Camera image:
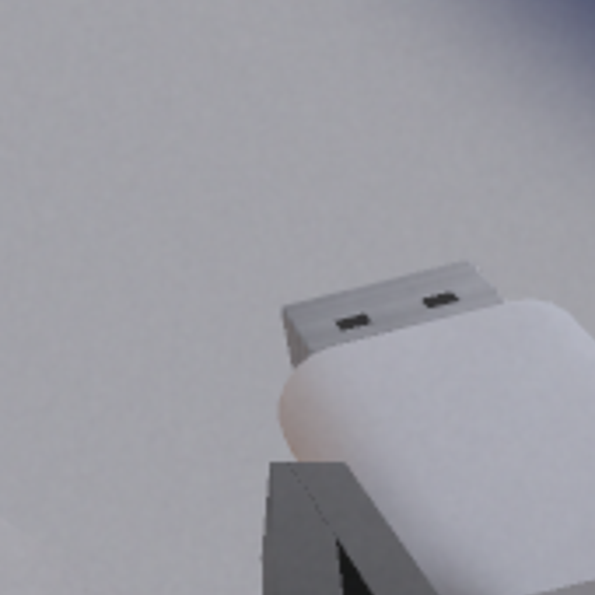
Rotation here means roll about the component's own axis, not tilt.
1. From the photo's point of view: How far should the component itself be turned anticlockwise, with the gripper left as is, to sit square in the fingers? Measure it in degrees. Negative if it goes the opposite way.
-15.3
